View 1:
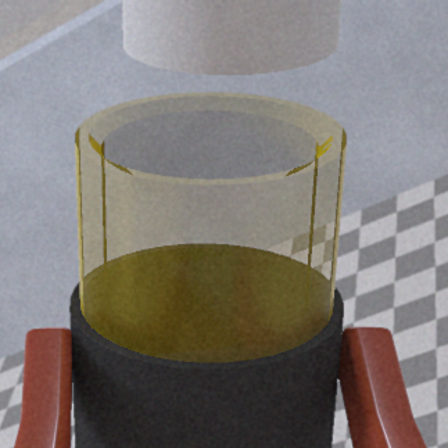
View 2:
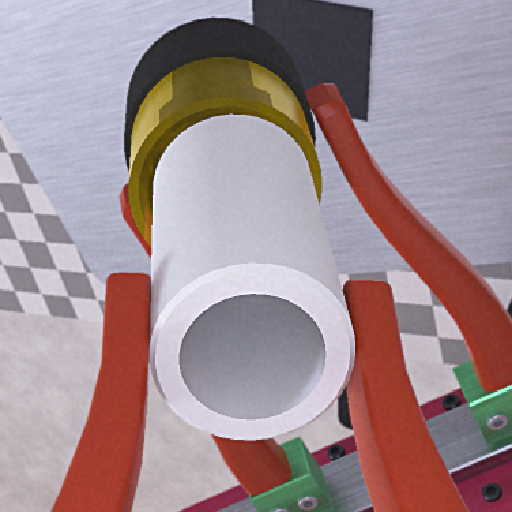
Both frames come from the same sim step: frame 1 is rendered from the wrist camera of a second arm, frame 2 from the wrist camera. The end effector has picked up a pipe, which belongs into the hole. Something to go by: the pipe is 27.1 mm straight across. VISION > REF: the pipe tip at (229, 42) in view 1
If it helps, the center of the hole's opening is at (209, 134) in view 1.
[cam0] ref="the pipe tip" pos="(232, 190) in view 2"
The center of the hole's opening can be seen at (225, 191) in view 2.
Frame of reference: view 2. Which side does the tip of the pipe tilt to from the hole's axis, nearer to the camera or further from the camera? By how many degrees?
1° nearer

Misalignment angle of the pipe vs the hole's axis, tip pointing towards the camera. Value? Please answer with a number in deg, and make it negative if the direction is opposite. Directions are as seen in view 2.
1

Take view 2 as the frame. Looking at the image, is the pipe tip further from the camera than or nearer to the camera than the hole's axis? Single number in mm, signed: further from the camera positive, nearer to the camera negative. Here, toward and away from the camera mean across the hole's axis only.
-4

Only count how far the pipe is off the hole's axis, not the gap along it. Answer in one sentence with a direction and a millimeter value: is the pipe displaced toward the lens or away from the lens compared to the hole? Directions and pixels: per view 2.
It is displaced 4 mm toward the lens.

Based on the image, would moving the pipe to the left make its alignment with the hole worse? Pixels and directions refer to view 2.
No

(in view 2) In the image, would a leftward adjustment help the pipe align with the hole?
Yes
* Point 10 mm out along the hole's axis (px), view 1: (211, 57)
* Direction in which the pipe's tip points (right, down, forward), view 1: [0.04, 0.85, 0.52]
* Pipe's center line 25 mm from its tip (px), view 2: (239, 255)
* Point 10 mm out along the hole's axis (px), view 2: (227, 213)
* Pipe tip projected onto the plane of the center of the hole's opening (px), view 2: (228, 167)
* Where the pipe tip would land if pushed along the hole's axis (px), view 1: (227, 123)
